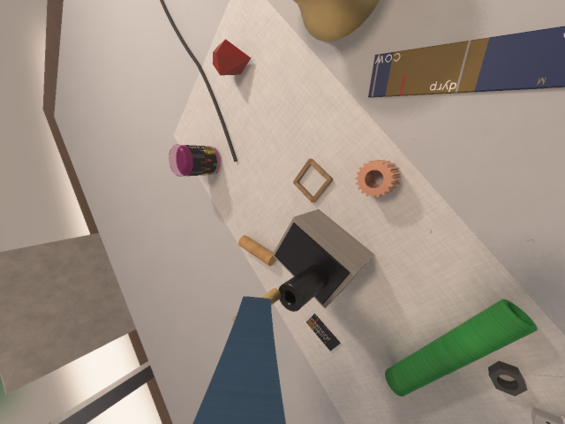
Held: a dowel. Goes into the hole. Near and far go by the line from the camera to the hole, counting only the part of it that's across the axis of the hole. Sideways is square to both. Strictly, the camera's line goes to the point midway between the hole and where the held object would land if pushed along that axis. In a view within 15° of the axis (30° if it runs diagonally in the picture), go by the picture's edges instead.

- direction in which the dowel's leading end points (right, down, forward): [0.55, -0.17, 0.81]
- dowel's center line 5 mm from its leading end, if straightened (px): (271,297)
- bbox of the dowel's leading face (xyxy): [270, 288, 281, 299]
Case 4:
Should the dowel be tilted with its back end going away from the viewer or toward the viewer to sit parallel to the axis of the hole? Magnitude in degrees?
away, 4°
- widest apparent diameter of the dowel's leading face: 13 px
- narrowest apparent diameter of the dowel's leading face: 9 px
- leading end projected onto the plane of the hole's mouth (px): (278,292)
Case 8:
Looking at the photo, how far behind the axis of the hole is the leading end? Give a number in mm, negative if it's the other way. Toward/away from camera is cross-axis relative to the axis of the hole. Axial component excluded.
6.1
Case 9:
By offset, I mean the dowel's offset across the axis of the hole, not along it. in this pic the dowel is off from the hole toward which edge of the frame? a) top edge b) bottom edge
a
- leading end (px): (275,293)
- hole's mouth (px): (289,297)
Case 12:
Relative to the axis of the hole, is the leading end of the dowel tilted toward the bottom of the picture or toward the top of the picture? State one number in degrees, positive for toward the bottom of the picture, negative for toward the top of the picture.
-2
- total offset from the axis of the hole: 9.4 mm
